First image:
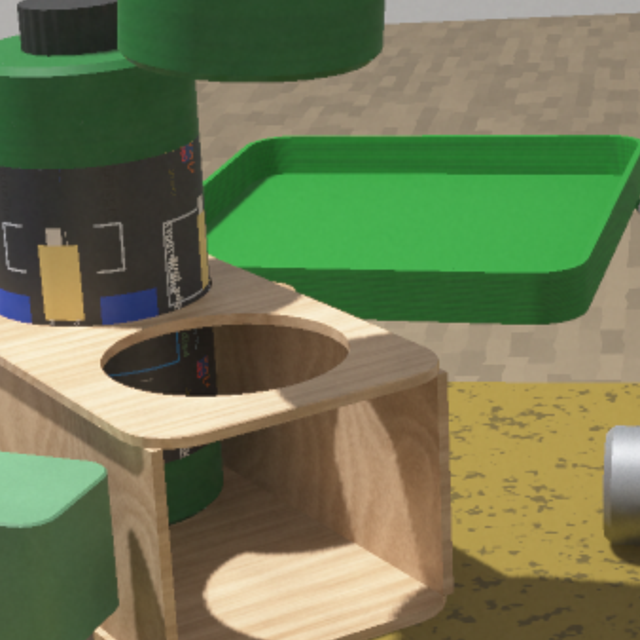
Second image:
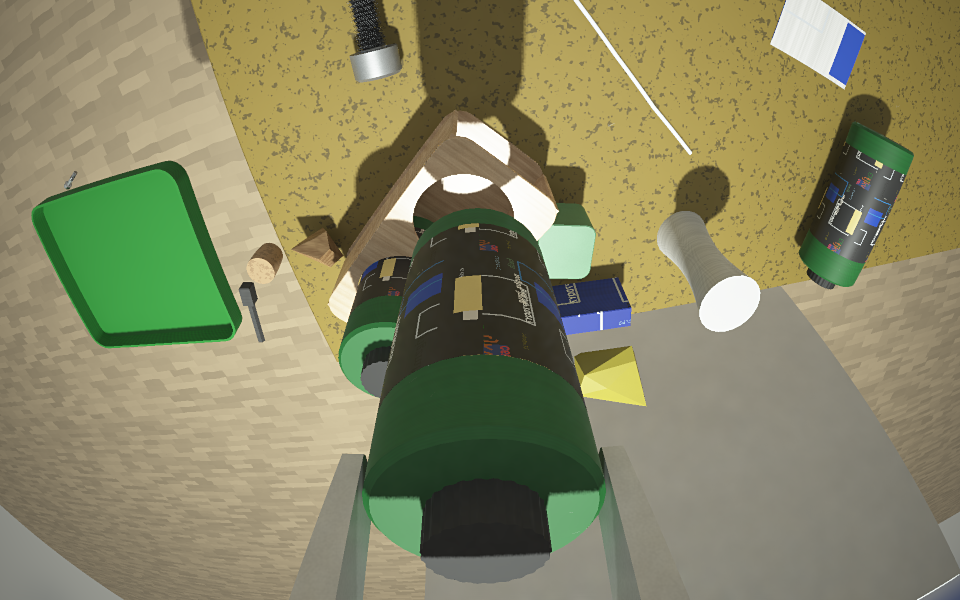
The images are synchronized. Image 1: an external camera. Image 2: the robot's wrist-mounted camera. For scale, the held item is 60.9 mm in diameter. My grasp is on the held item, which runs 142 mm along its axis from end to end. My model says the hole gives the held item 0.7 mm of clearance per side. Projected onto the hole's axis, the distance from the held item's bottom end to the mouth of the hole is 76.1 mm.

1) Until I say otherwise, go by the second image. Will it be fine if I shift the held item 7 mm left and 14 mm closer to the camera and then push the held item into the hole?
No. That move goes the wrong way. Tilt the held item's tail end 5° farther from the camera, pivoting on its leading end. Shift the held item 7 mm left and 14 mm farther from the camera. Then guide it straight in.
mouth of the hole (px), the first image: (224, 352)
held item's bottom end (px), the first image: (249, 53)
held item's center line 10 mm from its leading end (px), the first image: (250, 10)
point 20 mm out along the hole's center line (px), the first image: (219, 275)
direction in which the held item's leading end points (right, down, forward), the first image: [0.01, 0.92, 0.39]
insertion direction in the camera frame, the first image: [0.09, 0.93, 0.36]
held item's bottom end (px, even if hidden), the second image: (477, 268)
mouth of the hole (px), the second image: (463, 221)
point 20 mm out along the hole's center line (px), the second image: (463, 237)
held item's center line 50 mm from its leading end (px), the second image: (479, 331)
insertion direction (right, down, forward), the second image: [-0.02, -0.59, 0.81]
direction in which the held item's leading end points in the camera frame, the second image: [-0.02, -0.52, 0.86]
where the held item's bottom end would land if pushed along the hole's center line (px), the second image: (475, 200)
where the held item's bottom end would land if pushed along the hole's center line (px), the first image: (267, 366)
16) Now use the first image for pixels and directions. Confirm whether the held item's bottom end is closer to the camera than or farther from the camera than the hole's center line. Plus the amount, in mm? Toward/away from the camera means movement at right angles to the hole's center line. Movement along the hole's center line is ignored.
closer, 12 mm
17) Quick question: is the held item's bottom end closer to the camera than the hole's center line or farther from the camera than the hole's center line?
closer
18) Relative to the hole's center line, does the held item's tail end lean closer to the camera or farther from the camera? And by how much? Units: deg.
closer, 2°
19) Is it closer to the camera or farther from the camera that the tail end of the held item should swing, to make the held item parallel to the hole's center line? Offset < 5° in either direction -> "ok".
ok
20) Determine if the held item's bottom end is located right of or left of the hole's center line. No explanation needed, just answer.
right
